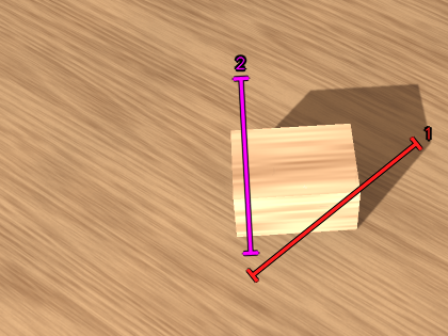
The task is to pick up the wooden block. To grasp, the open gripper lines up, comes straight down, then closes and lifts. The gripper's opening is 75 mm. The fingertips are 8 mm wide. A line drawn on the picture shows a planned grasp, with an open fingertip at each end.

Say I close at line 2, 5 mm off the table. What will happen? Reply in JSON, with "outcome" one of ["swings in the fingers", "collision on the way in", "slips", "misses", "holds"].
{"outcome": "holds"}
